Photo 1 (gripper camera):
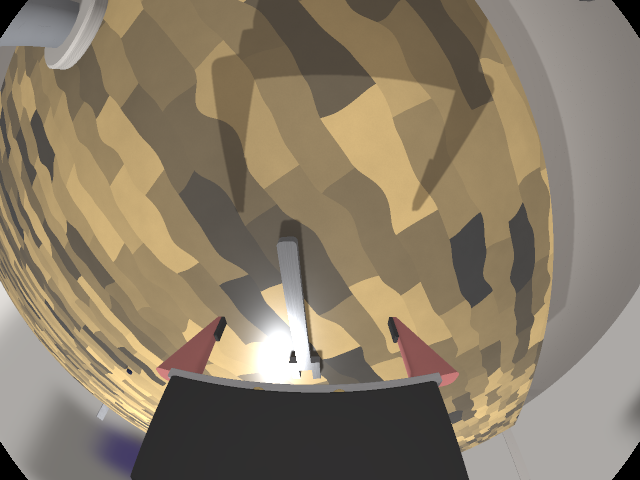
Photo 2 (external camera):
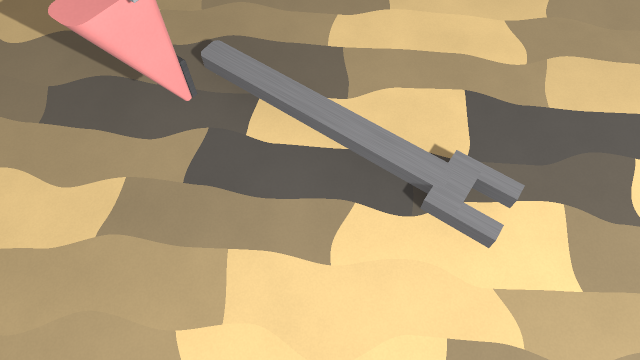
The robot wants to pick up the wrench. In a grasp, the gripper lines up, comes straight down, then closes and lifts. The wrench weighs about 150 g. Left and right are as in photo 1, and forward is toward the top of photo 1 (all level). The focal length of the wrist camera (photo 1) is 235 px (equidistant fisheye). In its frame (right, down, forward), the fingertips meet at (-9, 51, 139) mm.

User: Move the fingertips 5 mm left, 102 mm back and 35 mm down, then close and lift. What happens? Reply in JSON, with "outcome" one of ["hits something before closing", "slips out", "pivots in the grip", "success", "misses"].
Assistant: {"outcome": "success"}

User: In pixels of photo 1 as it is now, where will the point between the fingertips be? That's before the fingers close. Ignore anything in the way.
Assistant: (305, 368)

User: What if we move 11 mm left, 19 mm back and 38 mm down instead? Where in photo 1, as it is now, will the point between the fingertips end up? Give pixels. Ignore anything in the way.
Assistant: (294, 306)
